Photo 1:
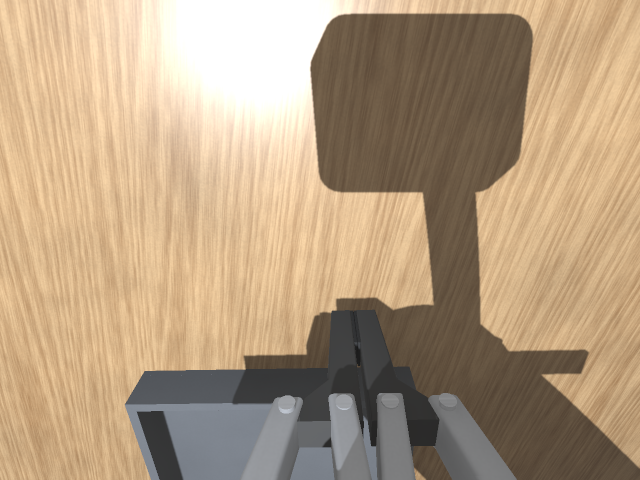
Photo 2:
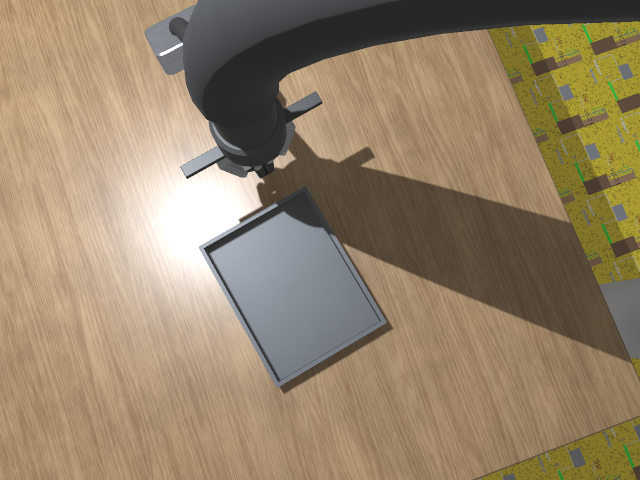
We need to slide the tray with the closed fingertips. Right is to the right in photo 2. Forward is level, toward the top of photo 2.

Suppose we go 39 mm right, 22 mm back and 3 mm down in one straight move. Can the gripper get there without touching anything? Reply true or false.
false
